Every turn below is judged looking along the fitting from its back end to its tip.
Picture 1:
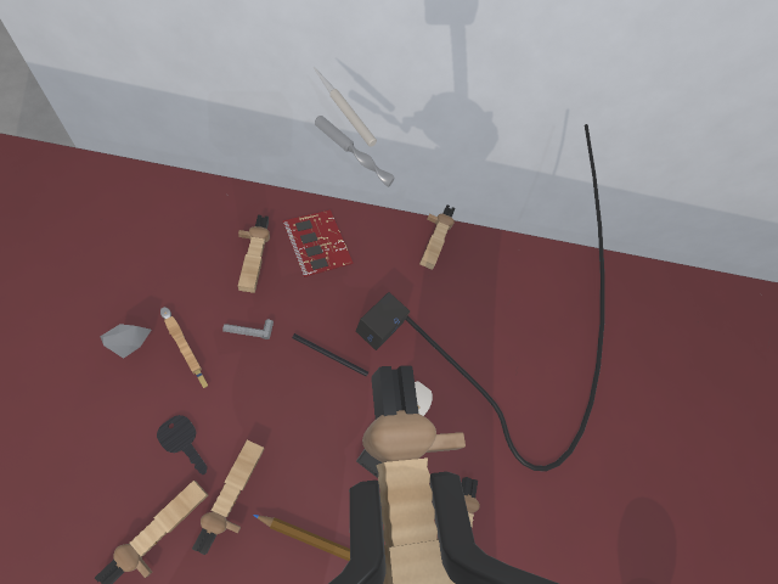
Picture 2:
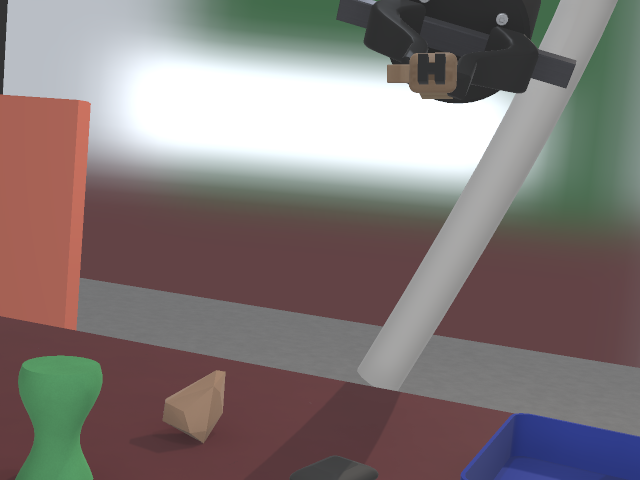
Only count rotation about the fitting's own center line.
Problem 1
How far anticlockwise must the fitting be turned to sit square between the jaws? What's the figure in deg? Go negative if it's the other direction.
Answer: 17

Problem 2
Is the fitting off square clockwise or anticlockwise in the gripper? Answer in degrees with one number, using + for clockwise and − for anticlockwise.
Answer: 17
